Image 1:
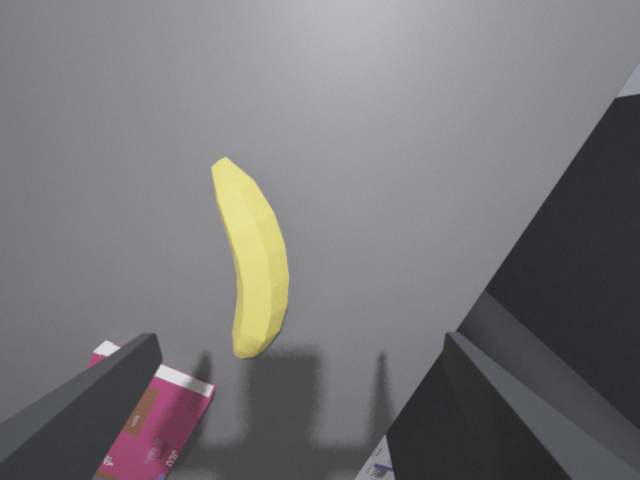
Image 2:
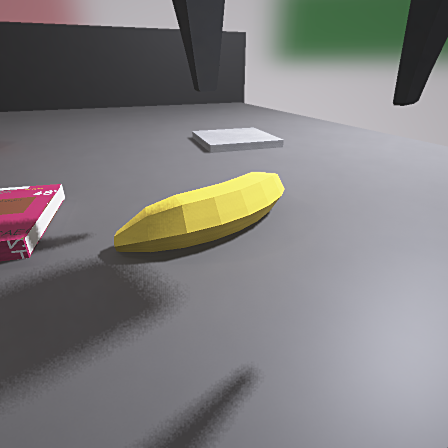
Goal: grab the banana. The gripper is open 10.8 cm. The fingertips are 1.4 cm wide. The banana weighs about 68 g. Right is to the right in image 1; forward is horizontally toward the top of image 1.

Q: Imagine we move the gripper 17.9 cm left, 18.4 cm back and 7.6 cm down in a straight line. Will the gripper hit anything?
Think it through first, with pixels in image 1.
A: Path of the gripper's tip: (300, 346) to (111, 449)
Height above the table: 8.0 cm to 0.4 cm
After 24.2 cm, a finger hits the notebook at (181, 441).
Answer: Yes
